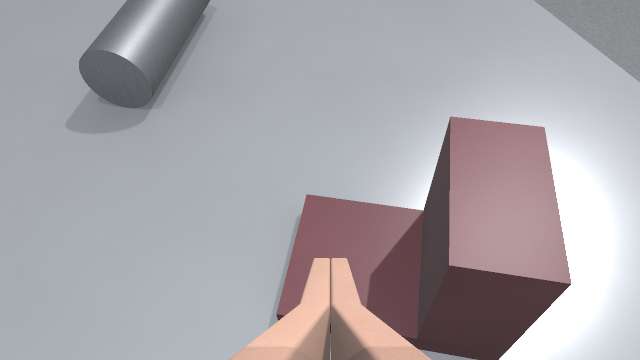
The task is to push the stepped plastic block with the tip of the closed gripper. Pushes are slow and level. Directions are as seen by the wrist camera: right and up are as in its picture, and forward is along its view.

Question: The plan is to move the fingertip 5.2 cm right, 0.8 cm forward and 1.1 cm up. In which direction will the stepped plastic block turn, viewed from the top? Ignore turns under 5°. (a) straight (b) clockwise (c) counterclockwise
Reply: c

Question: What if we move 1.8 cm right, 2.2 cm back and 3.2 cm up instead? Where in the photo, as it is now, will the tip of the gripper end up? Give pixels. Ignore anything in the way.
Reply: (410, 184)

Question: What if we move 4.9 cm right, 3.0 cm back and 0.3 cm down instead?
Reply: (570, 352)

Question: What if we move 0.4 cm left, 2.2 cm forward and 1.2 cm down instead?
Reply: (315, 318)

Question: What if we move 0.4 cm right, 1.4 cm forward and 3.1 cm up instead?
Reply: (341, 185)

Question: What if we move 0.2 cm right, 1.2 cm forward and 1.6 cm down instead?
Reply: (336, 339)

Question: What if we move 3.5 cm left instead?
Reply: (203, 298)

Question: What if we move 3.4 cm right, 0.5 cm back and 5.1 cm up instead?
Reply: (457, 109)

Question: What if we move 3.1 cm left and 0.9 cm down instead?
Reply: (218, 329)
